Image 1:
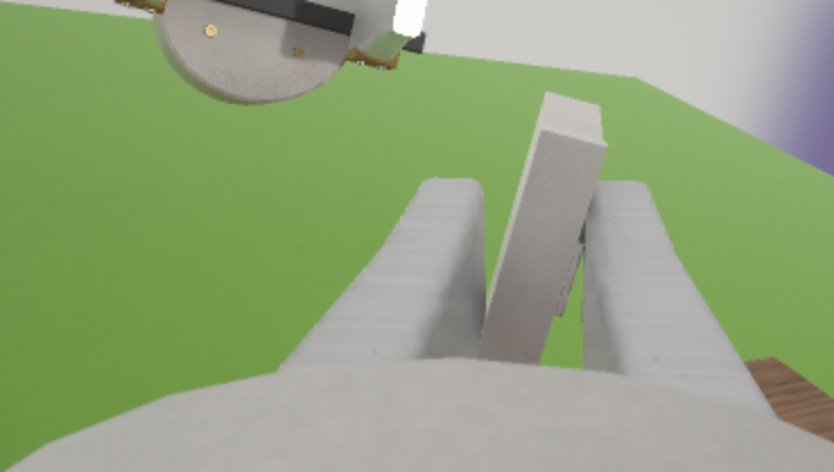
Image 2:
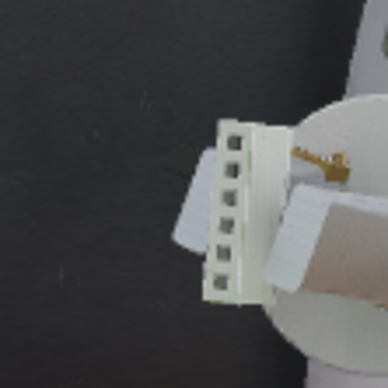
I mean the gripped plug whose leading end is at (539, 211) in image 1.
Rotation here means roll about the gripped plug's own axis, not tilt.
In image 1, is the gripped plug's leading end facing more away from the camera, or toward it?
Away

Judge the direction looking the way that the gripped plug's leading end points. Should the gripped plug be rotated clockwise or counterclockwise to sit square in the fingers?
Counterclockwise
